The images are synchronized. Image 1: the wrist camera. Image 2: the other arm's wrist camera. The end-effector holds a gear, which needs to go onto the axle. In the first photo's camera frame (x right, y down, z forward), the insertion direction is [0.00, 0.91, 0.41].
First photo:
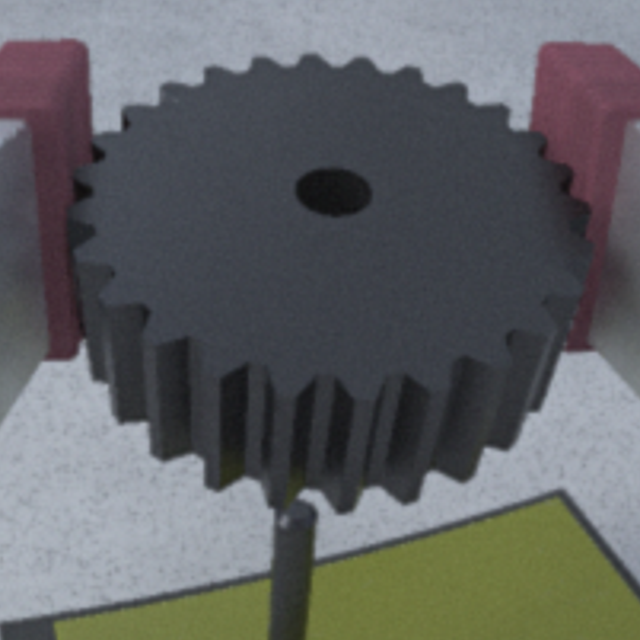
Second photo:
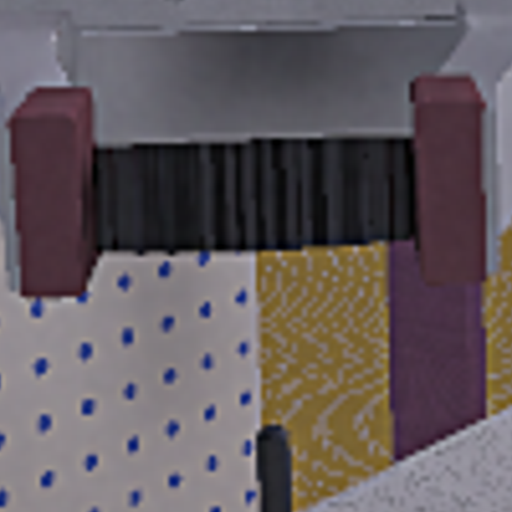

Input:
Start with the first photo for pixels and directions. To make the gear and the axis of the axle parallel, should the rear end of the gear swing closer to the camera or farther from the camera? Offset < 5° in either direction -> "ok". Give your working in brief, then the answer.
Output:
If it were straight, the gear would be seen about 55° from end-on
It's seen about 44° from end-on
Its rear end leans 55 - 44 = 11° closer to the camera, so its lower end points farther from the camera
Answer: Farther
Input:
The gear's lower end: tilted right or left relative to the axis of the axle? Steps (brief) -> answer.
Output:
Lower end at (321, 311)
10 mm back along its center line: (329, 235)
If it were straight, that would be at (326, 223)
The difference has a component of 3.1 px right
At about 10.71 px/mm, that's 3.1 / 10.71 = 0.3 mm
Its rear end leans asin(0.3 / 10) = 2° that way, so its lower end points left
Answer: Left
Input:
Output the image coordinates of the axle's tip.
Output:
(296, 508)
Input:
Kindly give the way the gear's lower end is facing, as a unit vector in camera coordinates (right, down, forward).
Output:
[0.00, 0.82, 0.58]
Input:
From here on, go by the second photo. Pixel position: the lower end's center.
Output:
(257, 243)
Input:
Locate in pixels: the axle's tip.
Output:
(272, 428)
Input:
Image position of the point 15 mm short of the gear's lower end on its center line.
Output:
(253, 142)
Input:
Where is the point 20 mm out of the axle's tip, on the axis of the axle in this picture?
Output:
(267, 300)
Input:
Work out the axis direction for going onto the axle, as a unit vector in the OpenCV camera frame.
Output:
[0.03, 0.99, 0.17]
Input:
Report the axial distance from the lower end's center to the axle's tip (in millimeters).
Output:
28.6 mm
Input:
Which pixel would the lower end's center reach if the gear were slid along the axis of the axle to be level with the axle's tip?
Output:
(264, 427)
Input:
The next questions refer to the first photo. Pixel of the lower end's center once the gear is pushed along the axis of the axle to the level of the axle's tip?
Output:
(307, 511)
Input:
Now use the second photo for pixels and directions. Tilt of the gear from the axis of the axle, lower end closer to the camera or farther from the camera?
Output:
Closer
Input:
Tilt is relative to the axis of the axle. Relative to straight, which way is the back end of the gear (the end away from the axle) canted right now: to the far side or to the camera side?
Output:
Far side
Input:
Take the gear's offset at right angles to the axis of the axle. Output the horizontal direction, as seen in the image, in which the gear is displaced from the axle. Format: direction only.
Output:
left
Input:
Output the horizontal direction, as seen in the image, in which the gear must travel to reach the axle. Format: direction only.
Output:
right
